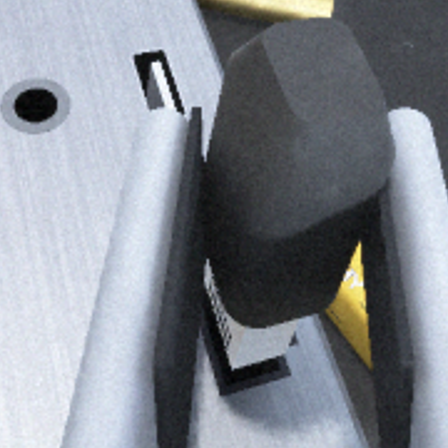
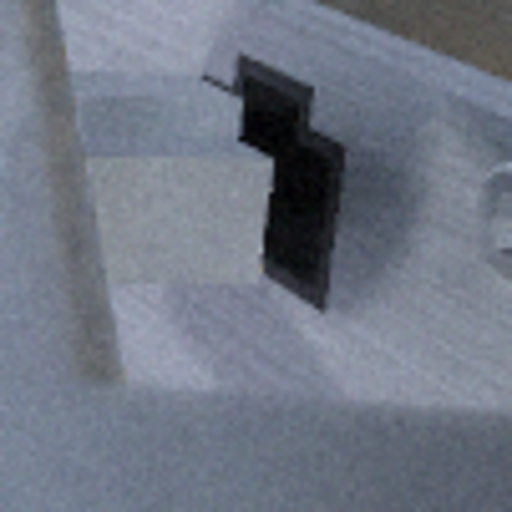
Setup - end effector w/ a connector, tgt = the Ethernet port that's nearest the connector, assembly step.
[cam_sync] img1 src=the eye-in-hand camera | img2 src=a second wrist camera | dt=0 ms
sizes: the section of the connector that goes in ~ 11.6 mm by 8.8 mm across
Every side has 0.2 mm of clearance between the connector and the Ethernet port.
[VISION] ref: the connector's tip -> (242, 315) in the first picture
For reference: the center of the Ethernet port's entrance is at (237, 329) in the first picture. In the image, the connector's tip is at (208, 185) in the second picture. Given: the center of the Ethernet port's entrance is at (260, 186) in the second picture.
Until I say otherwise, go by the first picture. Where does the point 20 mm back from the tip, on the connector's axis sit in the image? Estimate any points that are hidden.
(271, 224)
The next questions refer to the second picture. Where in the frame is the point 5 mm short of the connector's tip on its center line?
(132, 184)
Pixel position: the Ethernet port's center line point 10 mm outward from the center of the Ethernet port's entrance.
(109, 185)
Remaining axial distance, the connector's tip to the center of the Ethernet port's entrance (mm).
4 mm
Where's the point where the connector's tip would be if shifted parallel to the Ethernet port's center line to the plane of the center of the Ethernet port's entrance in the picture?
(260, 185)
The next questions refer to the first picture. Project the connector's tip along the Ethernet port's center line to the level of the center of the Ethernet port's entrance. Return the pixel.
(238, 329)
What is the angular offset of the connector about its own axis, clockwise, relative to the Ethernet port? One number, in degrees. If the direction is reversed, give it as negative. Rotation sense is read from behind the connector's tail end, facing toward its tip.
0
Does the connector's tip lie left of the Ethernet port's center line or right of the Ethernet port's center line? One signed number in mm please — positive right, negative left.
0
